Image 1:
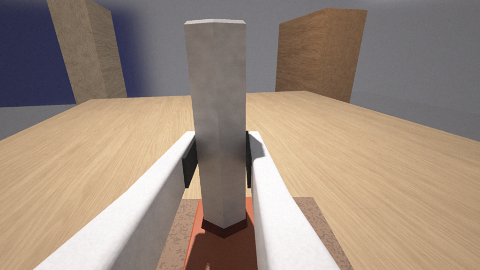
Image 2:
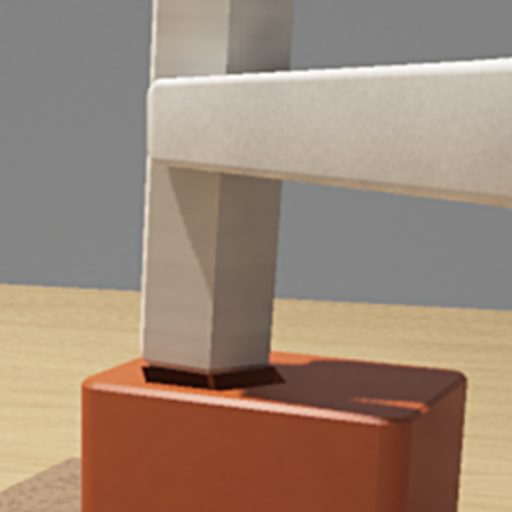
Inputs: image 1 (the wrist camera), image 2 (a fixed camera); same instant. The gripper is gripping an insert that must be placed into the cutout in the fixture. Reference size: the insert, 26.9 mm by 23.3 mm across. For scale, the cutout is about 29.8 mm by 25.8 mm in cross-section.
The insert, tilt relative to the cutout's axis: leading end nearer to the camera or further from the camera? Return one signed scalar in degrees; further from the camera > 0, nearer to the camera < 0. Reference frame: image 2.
2
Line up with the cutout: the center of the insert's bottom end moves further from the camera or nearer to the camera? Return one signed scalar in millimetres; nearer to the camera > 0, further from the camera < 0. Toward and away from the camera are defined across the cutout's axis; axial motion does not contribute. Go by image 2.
1
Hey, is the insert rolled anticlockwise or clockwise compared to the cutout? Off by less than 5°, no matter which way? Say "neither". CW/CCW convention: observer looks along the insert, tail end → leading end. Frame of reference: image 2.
neither
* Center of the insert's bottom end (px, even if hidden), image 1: (225, 211)
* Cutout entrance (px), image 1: (224, 217)
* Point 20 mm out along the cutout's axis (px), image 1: (224, 189)
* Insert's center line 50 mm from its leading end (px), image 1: (221, 133)
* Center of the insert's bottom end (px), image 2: (203, 358)
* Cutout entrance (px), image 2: (211, 374)
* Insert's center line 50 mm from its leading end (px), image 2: (218, 81)
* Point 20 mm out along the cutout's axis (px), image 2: (214, 266)
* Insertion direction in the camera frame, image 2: [-0.01, 0.96, 0.26]
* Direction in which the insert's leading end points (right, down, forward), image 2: [-0.04, 0.96, 0.29]
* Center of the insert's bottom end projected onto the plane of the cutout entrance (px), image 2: (202, 372)
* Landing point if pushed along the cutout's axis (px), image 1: (225, 215)
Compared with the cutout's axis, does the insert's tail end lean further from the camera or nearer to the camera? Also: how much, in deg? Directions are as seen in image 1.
Nearer, 2°
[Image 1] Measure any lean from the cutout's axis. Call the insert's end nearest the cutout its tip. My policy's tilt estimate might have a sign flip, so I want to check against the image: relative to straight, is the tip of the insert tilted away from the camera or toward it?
The tip is tilted away from the camera.
